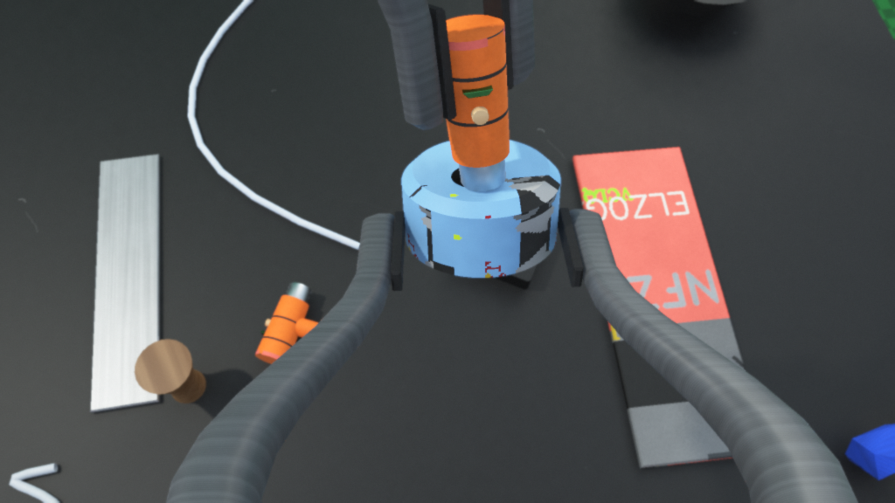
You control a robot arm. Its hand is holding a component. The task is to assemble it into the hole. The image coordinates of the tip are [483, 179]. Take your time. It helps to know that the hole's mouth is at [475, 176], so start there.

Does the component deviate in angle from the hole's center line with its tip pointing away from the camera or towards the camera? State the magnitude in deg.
3.2° away

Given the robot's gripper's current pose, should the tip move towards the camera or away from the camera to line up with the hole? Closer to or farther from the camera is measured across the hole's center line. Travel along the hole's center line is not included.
Away

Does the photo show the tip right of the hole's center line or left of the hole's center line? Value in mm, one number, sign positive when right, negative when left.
1.6

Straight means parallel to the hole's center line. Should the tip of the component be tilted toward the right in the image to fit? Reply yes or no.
no

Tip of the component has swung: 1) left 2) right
2

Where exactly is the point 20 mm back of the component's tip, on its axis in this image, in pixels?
[473, 84]

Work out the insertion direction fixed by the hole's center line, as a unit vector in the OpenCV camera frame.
[0.02, 0.83, 0.56]

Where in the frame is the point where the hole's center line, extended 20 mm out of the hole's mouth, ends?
[475, 79]

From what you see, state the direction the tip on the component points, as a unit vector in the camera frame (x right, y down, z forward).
[0.12, 0.79, 0.60]

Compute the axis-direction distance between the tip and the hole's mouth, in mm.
0.7

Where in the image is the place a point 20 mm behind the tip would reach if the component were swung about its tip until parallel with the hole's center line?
[484, 81]
